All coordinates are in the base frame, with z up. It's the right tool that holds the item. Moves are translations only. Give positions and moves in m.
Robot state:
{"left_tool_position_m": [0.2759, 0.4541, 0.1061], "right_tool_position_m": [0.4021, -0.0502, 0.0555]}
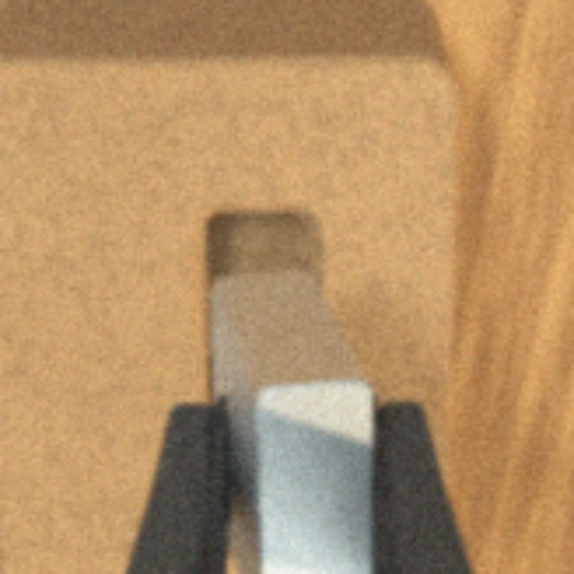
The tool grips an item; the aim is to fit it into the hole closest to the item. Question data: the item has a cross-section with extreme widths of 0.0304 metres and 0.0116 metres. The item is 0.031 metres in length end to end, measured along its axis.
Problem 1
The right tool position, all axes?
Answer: [0.4021, -0.0502, 0.0555]
